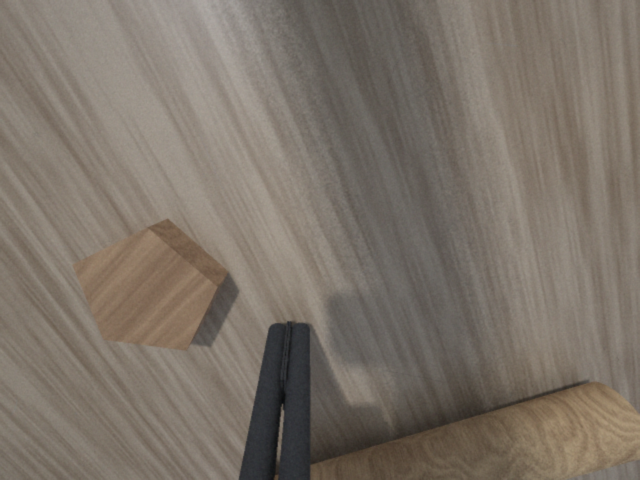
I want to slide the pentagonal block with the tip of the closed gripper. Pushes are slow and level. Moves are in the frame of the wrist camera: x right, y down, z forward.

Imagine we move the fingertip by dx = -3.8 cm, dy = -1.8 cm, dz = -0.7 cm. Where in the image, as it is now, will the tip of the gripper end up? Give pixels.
(194, 296)

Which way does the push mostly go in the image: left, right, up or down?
left

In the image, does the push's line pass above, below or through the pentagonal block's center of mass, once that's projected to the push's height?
Through it

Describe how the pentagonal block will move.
It slides along with almost no turn.
